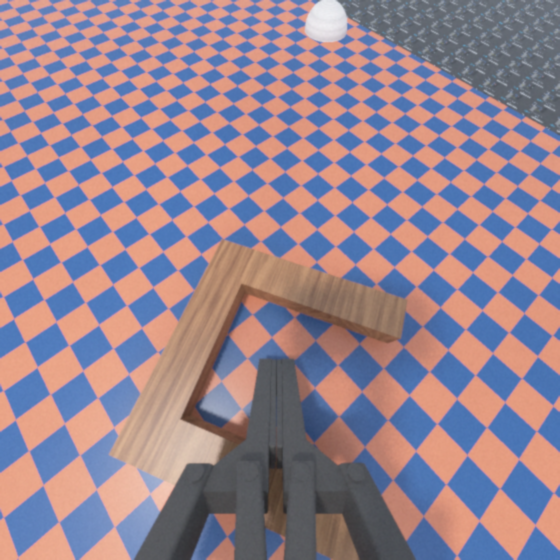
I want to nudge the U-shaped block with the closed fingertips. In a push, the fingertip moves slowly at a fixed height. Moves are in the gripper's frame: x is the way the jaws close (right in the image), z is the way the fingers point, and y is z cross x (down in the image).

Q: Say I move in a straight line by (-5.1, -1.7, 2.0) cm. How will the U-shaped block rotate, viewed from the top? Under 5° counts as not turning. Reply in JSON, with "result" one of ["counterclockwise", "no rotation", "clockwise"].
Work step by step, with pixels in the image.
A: The push goes from (276, 369) to (173, 313).
In the image, it goes mostly left.
The center of mass is at (256, 361).
The push's line passes through the center of mass.
Pushing left, through the center of mass, slides it with almost no turn.
Answer: {"result": "no rotation"}

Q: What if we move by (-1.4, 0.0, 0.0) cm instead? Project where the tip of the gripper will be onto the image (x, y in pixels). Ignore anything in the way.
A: (246, 369)

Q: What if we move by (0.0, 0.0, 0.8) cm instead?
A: (276, 356)

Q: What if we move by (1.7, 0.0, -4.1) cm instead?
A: (330, 469)

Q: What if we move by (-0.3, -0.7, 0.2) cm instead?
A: (269, 354)

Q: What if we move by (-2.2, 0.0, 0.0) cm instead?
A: (228, 369)

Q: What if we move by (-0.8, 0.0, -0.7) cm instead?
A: (257, 382)
